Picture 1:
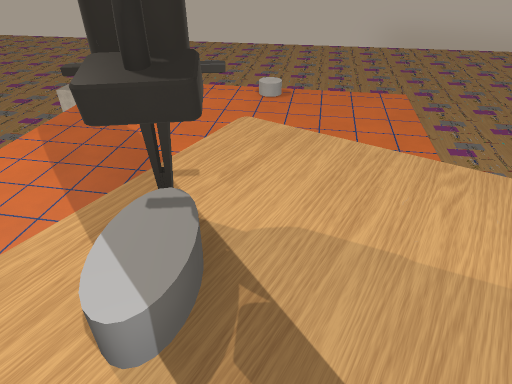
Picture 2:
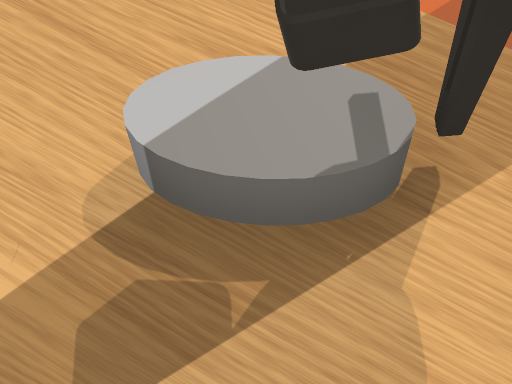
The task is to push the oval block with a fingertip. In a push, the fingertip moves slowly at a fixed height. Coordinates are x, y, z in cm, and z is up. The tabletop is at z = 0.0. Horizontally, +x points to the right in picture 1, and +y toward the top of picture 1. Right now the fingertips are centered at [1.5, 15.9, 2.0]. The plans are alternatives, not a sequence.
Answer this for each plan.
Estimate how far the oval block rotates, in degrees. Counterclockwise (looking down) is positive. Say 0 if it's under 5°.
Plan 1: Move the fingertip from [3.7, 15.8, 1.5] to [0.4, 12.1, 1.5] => 20
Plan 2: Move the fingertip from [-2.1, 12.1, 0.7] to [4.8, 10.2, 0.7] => -46
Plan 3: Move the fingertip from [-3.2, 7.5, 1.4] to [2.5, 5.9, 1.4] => 35
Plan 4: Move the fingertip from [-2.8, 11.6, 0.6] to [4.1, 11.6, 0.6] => -41
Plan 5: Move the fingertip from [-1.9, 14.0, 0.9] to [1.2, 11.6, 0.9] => -12
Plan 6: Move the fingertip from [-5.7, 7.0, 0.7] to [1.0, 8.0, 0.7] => 0
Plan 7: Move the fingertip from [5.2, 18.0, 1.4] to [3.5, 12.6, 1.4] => 0
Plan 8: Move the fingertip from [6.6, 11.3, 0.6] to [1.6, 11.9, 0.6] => 32
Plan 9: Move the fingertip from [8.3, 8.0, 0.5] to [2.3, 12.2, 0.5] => 30
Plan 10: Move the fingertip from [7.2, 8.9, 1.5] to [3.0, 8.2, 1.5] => 0
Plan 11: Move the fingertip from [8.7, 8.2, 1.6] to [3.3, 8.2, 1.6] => 0
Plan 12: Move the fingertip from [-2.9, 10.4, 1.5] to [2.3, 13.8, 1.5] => -16
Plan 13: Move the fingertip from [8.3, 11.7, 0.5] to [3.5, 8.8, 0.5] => 0
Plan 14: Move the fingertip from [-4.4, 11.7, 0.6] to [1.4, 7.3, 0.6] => 21
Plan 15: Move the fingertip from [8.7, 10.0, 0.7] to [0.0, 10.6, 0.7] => 44
